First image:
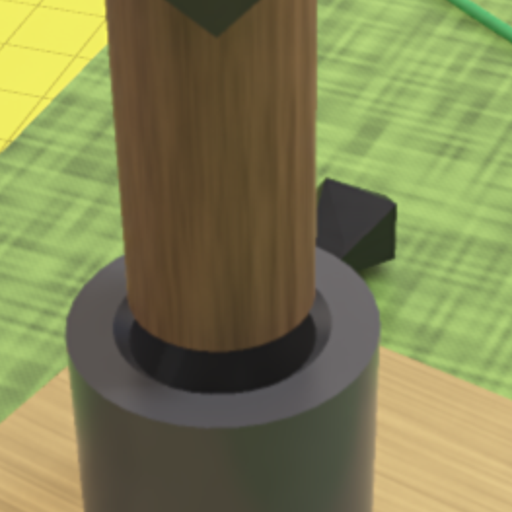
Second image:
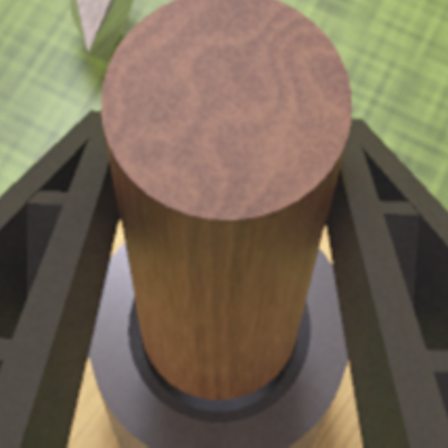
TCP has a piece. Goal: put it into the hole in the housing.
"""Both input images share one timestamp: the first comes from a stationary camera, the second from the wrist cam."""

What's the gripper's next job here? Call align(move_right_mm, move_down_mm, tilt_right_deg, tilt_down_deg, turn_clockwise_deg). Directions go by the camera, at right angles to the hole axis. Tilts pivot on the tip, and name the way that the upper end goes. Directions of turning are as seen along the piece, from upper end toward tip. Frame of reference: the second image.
align(0.1, 0.0, 0, 0, 0)

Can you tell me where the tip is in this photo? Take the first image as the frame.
(221, 291)

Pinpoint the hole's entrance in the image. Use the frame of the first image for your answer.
(222, 323)

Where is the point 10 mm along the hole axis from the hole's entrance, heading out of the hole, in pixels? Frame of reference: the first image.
(220, 261)

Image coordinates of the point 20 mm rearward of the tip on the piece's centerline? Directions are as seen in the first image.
(216, 160)

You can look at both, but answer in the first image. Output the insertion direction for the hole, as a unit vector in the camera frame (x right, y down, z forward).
[0.05, 0.69, 0.72]

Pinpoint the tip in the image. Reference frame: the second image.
(219, 317)

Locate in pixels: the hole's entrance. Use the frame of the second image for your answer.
(219, 326)

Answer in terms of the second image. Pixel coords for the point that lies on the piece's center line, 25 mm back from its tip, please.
(221, 268)

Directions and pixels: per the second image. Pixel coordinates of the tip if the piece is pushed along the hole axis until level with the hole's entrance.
(219, 326)

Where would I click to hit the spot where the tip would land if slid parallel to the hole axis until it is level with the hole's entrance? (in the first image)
(222, 322)
